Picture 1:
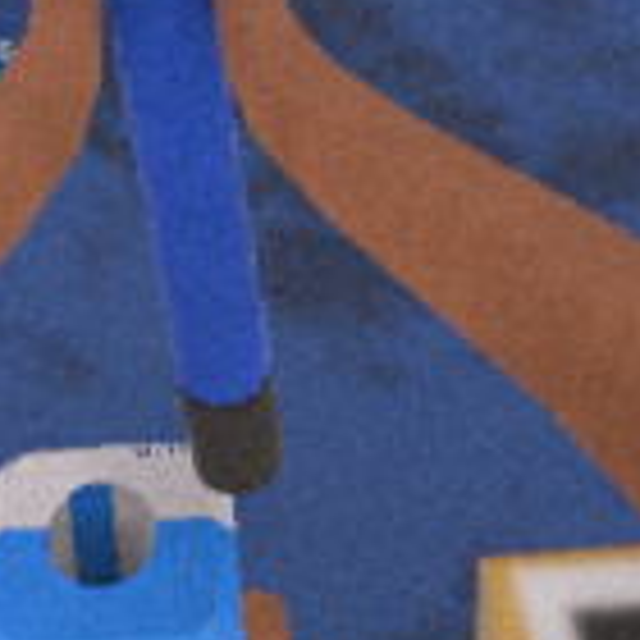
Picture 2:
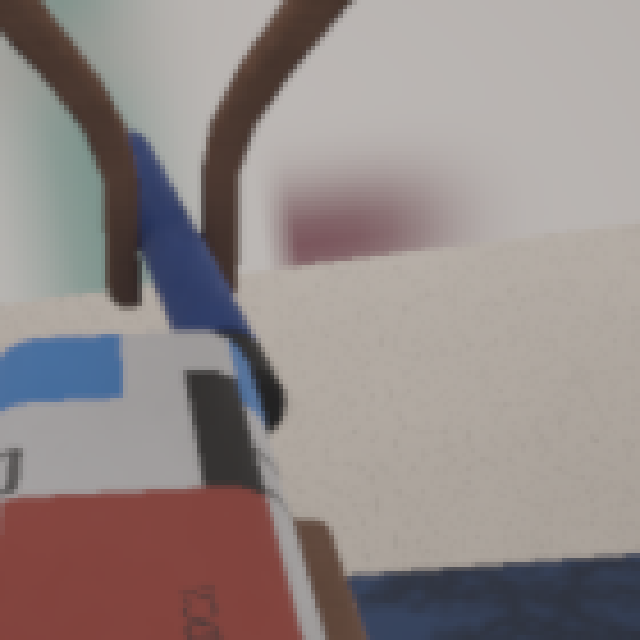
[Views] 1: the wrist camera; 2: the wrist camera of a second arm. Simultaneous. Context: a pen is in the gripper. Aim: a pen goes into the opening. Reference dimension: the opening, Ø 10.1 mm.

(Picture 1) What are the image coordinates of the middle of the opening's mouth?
(101, 532)
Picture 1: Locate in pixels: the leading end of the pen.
(239, 460)
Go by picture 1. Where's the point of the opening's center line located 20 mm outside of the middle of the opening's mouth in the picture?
(84, 371)
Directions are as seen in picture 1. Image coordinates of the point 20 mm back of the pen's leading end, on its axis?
(210, 293)
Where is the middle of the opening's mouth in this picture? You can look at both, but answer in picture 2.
(116, 441)
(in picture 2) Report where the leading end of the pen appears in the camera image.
(247, 410)
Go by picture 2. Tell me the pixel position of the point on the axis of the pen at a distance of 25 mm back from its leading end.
(205, 320)
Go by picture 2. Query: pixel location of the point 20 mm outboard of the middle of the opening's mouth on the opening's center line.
(112, 357)
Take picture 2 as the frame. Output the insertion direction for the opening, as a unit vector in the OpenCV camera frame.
[0.03, 0.40, -0.92]
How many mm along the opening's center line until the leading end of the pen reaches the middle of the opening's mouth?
7.1 mm
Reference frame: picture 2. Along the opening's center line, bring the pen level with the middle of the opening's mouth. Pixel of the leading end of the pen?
(256, 443)
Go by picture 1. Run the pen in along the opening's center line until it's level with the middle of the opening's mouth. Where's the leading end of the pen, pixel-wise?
(241, 515)
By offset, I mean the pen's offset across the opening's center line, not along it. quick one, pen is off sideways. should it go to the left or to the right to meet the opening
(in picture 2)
to the left
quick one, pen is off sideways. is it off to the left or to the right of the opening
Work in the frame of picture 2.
to the right
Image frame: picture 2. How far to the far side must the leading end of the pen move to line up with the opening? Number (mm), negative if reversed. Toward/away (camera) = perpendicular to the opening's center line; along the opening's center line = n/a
-2.3
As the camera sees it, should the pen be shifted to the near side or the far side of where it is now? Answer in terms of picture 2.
the near side
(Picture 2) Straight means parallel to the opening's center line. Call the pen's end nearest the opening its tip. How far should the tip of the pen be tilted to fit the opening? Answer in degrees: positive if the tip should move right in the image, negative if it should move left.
-4.9°
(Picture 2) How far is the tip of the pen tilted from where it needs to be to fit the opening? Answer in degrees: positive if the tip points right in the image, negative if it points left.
+4.9°
